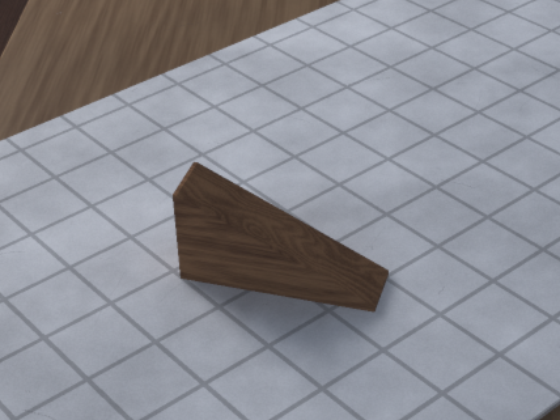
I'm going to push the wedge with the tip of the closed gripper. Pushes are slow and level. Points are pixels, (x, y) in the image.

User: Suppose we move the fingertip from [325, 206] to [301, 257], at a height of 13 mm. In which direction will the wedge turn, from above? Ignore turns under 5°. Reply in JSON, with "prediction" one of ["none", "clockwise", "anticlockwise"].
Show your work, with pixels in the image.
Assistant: In the image, it goes mostly down.
The center of mass is at [254, 244]. Projected to the push's height, it's at [255, 249].
The push's line passes right of the center of mass.
Pushing down, right of the center of mass, turns it clockwise.
Answer: {"prediction": "clockwise"}
